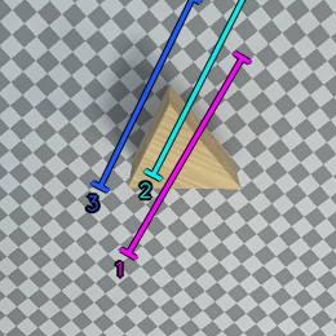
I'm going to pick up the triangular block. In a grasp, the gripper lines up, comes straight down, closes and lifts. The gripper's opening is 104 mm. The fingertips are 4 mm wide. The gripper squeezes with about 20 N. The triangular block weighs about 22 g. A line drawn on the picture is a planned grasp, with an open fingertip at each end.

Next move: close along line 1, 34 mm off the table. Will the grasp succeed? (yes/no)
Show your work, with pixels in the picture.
Open fingertips: (128, 253) and (242, 57)
Way in: clear.
The fingers overlap it by 3 mm from their tips.
Width at the pads: 28 mm
Once gripped, the pads press on it about 25° from head-on.
Weight: about 22 g
Center of mass: (179, 147), 2 mm horizontally from the middle of where it's gripped
The pads can hold that.
Answer: yes
